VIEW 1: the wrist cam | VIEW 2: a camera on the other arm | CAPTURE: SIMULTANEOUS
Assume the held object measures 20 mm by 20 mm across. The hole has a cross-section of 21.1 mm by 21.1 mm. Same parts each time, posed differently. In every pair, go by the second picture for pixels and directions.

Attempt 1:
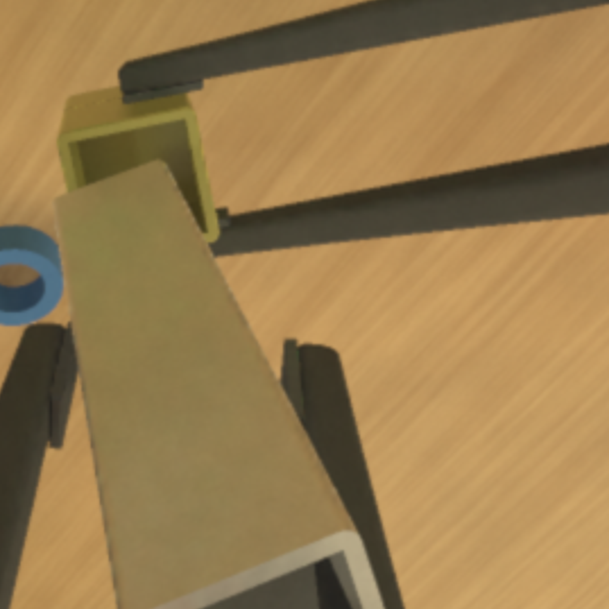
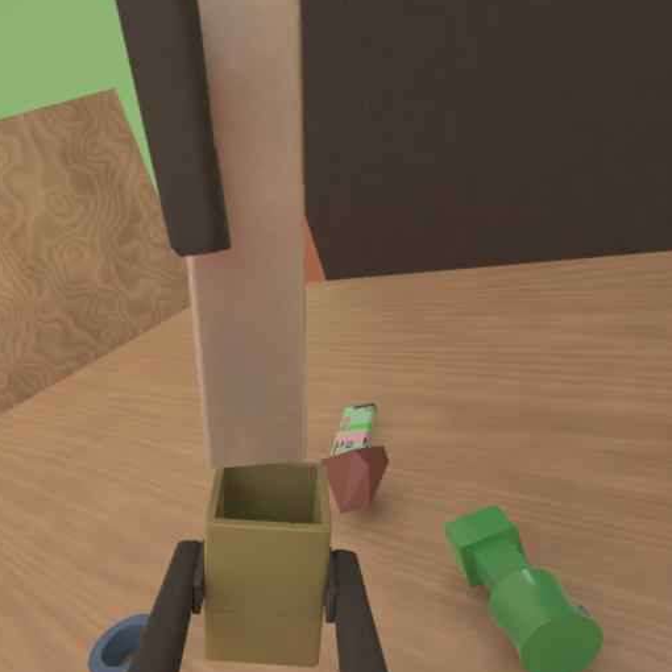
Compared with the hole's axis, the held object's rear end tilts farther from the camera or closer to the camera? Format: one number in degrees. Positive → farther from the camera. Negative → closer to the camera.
-5

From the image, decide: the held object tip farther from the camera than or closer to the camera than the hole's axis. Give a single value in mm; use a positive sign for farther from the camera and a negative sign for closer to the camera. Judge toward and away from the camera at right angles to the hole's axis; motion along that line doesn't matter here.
3

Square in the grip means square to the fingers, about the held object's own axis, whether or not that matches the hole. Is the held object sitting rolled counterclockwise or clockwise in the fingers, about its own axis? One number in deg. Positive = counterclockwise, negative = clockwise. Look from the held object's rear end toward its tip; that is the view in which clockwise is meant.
22

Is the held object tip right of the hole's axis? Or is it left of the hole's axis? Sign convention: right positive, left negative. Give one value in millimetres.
-4
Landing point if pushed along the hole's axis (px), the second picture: x=252, y=481
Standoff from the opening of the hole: 11 mm

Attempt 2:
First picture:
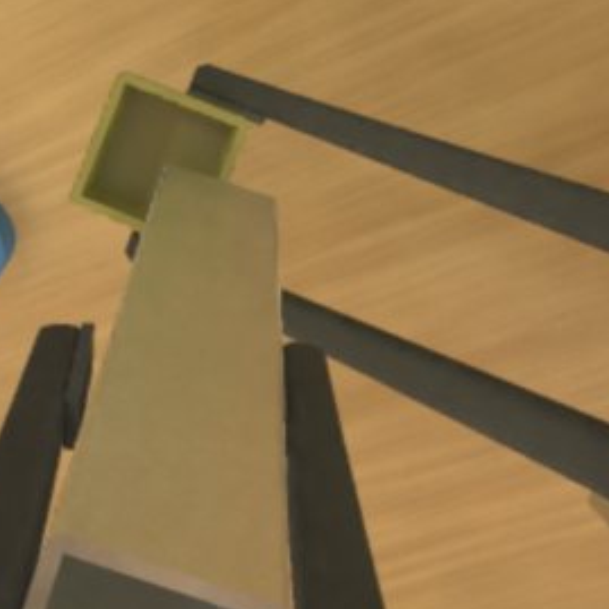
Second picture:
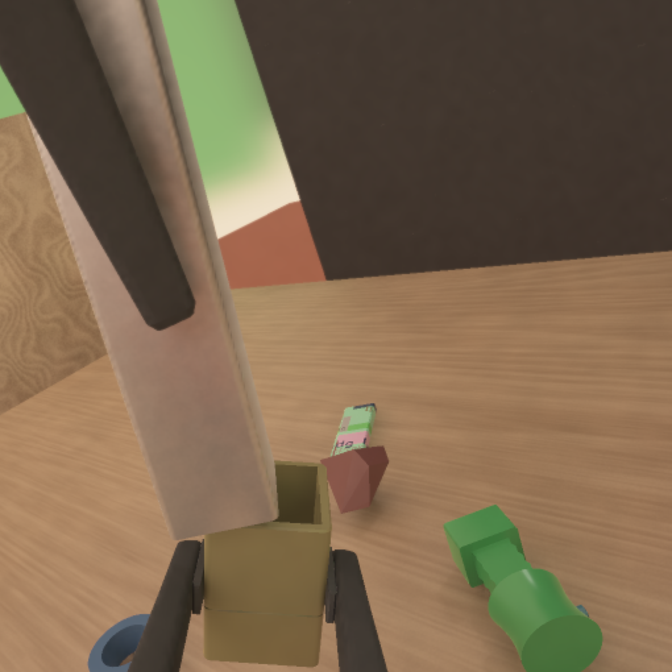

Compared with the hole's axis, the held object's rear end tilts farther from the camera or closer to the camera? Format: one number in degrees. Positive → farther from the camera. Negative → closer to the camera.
0

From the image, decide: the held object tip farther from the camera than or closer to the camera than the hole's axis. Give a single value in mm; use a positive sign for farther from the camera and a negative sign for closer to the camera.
-11

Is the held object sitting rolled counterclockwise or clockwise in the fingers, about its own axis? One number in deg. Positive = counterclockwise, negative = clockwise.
-13

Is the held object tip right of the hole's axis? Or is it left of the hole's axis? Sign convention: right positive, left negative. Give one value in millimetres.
-9
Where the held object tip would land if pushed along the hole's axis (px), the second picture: x=225, y=521
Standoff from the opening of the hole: 6 mm
